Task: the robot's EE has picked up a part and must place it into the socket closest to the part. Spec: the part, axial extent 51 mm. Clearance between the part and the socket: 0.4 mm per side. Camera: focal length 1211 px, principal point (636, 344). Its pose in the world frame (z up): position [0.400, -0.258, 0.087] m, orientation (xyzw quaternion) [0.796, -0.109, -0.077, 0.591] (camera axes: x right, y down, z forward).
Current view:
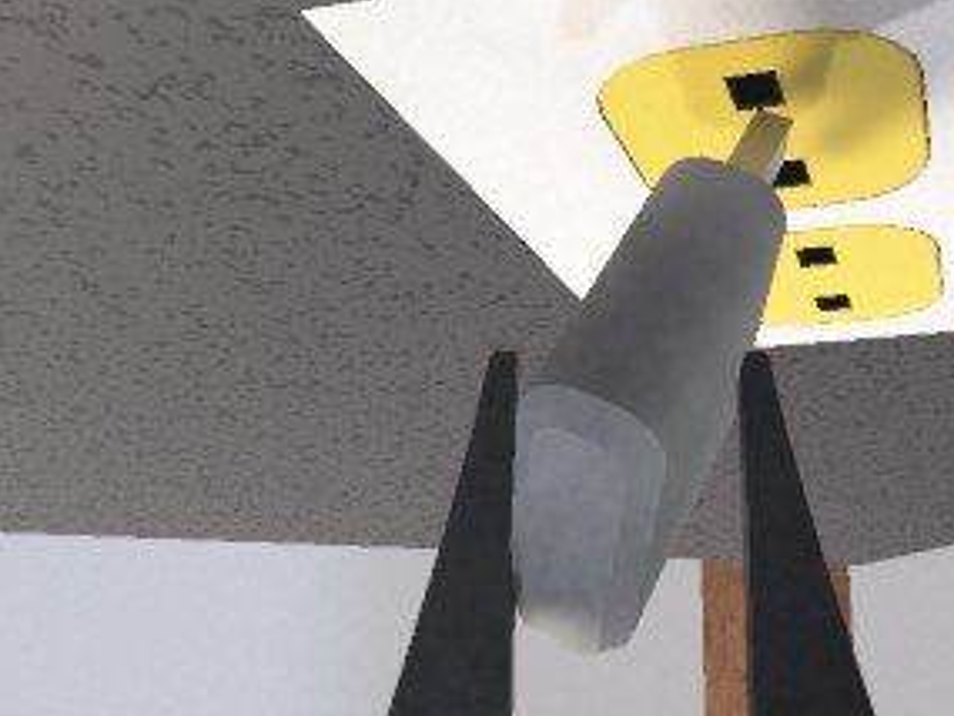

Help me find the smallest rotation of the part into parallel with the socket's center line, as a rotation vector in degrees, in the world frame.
[30, 16, 0]

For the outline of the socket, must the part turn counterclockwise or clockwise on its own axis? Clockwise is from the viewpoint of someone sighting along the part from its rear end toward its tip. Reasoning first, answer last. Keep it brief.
Across its tip, its midline runs from (737, 202) to (770, 214)
Matched to the socket, that would run from (737, 206) to (770, 210)
So it's rolled about 16° clockwise
Final answer: Counterclockwise

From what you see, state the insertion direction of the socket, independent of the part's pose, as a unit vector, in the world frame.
[0.00, 0.00, -1.00]

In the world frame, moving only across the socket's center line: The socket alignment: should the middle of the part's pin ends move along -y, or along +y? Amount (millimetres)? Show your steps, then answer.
Move right ≈ 2.4 mm, along [0.99, -0.15, 0.00]
Move to the far side ≈ -1.3 mm, along [-0.15, -0.99, 0.00]
y: 2.4 × -0.15 + -1.3 × -0.99 = 0.9 mm
Final answer: 0.9 mm +y

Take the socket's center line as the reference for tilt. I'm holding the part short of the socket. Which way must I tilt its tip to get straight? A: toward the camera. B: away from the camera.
A

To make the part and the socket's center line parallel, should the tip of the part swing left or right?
Left

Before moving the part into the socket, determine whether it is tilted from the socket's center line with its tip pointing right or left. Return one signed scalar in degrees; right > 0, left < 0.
20
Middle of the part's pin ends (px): (754, 208)
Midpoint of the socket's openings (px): (772, 136)
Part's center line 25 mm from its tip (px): (674, 355)
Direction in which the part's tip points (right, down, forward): [0.39, -0.67, 0.63]
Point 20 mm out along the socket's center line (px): (779, 299)
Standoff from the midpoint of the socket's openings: 8.4 mm
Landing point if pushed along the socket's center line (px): (751, 142)
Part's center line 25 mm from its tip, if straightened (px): (762, 419)
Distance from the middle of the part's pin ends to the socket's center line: 2.7 mm
